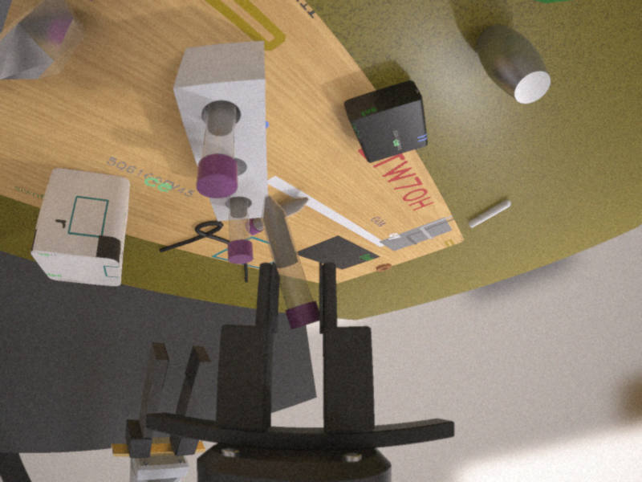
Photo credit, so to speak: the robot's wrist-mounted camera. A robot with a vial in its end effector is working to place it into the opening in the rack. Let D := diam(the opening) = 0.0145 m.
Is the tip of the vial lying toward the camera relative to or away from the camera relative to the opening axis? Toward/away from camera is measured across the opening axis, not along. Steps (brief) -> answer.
Leading end at (267, 195), opening at (230, 167)
Gap along the axis ≈ 14.0 mm
Pushed straight in, it lands at (265, 169)
Its miss has a component of 3.8 px away from the camera
Scale that way ≈ 1.34 px/mm
Offset = 3.8 / 1.34 = 2.8 mm
Answer: away
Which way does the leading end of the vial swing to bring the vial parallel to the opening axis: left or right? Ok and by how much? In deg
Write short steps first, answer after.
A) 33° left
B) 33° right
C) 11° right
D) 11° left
Leading end at (267, 195)
50 mm back along its center line: (301, 309)
If it were straight, that would be at (278, 312)
The difference has a component of 24.7 px right
At about 2.61 px/mm, that's 24.7 / 2.61 = 9.5 mm
Its tail end leans asin(9.5 / 50) = 11° that way, so its leading end points left
Answer: C
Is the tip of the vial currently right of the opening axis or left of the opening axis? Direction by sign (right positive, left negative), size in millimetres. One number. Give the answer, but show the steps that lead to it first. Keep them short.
Leading end at (267, 195), opening at (230, 167)
Gap along the axis ≈ 14.0 mm
Pushed straight in, it lands at (265, 169)
Its miss has a component of 34.6 px right
Scale that way ≈ 2.21 px/mm
Offset = 34.6 / 2.21 = 15.7 mm
Answer: 15.7
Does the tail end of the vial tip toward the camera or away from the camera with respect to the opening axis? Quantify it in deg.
5° away
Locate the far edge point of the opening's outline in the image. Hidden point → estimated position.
(231, 177)
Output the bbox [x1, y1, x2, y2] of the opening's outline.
[214, 157, 247, 177]
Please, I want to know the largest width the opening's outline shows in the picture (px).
32
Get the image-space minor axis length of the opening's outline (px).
20
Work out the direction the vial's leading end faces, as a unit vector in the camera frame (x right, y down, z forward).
[-0.31, -0.92, 0.24]
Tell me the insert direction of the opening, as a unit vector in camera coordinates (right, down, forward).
[-0.15, -0.92, 0.37]
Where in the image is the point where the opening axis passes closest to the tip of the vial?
(230, 194)
